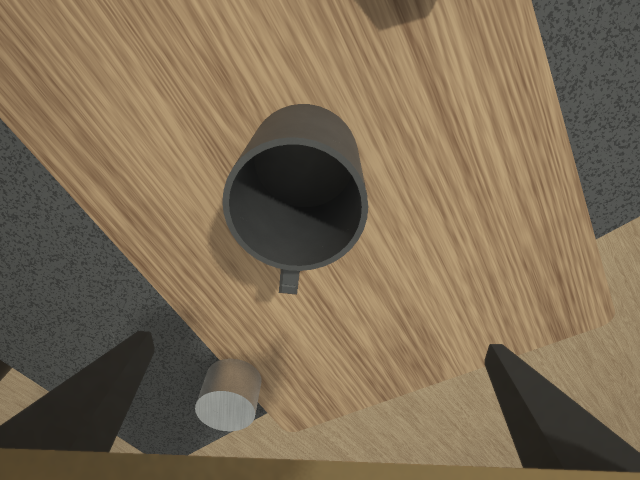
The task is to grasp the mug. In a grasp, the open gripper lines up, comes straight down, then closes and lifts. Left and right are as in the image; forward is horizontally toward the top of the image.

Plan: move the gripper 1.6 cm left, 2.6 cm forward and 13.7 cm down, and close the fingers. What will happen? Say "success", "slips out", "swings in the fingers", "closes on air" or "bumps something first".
slips out

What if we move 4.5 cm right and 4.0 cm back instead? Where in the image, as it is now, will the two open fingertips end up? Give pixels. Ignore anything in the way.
(322, 439) and (608, 450)

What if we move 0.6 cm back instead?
(156, 355) and (482, 367)
